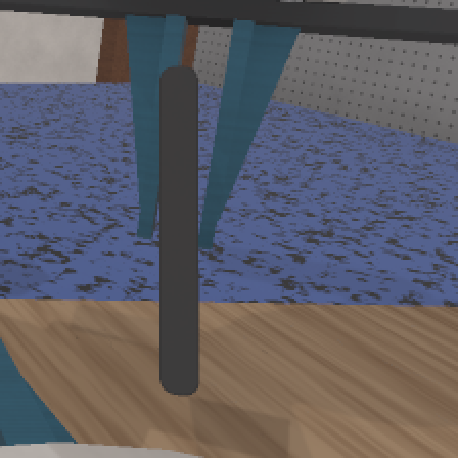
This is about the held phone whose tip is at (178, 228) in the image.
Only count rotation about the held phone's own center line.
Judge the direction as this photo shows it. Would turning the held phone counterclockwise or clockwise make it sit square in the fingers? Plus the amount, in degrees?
8° clockwise

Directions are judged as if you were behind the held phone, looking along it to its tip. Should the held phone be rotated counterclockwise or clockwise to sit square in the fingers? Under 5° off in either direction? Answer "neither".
counterclockwise

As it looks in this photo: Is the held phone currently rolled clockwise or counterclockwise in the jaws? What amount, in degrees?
8° counterclockwise
